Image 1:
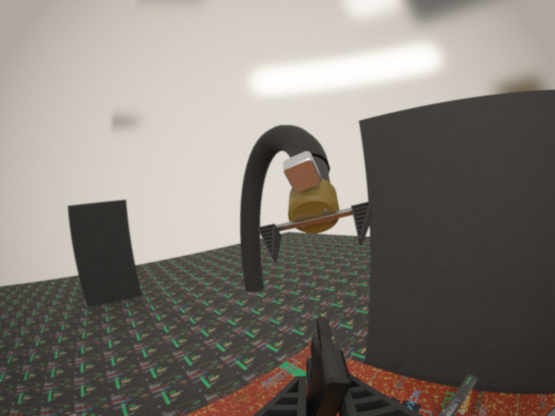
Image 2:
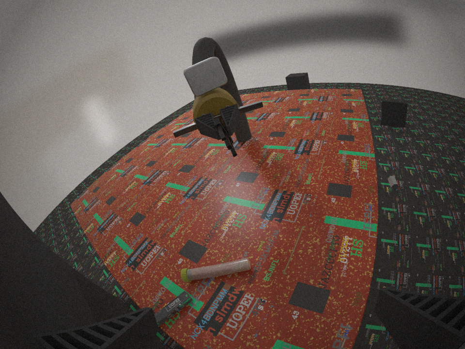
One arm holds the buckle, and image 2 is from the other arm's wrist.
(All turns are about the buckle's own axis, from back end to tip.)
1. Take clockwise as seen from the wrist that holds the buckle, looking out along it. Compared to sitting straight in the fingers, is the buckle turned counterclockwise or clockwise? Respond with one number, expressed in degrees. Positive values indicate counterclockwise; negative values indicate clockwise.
-14
